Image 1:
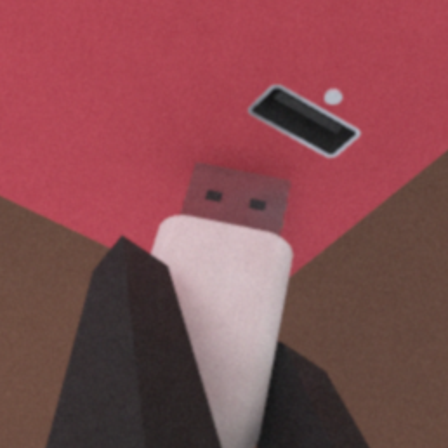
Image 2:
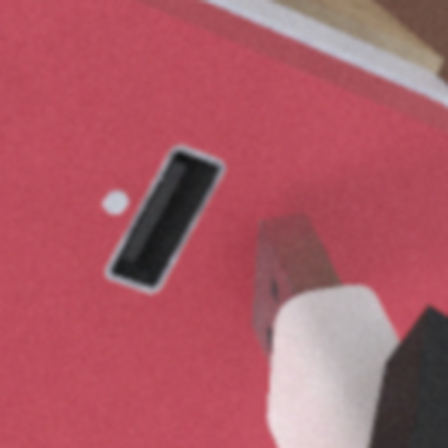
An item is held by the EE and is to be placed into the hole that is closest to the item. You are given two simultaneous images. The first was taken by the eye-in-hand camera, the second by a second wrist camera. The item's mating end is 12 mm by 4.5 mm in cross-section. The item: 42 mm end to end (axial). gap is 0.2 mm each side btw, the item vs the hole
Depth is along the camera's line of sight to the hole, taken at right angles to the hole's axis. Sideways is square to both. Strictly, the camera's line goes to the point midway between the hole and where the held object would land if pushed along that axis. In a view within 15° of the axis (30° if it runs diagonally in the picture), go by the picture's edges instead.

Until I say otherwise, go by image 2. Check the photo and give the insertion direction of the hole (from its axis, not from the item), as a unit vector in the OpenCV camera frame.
[-0.42, -0.28, 0.86]
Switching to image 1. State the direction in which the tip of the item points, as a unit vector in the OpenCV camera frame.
[0.19, -0.57, 0.80]
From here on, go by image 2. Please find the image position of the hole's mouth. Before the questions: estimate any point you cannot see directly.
(165, 219)
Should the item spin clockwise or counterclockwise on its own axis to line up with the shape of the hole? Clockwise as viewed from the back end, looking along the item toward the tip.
clockwise
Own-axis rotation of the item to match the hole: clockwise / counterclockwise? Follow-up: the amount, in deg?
31° clockwise
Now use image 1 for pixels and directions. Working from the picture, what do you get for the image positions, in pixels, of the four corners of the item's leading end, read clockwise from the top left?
(195, 160), (291, 179), (286, 206), (192, 187)
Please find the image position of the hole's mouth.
(304, 121)
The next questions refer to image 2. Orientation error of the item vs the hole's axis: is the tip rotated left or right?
right
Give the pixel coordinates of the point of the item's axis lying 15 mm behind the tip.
(331, 380)
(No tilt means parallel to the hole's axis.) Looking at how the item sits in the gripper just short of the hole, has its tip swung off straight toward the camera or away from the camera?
Its tip has swung 5° toward the camera.
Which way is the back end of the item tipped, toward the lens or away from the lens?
Away from the lens
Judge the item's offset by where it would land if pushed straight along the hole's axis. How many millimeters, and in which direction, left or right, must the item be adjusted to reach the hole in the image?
5.0 mm, left
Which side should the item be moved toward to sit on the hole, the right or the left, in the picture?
left
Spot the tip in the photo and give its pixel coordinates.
(278, 268)
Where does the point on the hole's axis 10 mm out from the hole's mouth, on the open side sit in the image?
(206, 273)
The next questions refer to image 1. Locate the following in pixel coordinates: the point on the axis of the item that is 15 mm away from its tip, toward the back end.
(219, 268)
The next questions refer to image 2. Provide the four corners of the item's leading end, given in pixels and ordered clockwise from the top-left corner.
(258, 218), (306, 210), (297, 317), (250, 325)
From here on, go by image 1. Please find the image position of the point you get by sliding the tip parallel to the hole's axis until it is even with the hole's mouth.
(241, 175)
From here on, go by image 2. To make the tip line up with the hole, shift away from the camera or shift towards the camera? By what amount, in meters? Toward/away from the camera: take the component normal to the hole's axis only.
0.0109 m towards
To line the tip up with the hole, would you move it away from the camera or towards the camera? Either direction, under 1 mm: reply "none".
towards
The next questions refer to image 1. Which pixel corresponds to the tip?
(241, 183)
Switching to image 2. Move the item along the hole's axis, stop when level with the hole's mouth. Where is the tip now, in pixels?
(272, 261)
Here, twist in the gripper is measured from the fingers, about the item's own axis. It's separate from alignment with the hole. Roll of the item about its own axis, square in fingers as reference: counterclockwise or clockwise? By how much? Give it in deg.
31° counterclockwise
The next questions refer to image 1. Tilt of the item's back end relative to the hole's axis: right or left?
left
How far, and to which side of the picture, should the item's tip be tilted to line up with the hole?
9° to the left
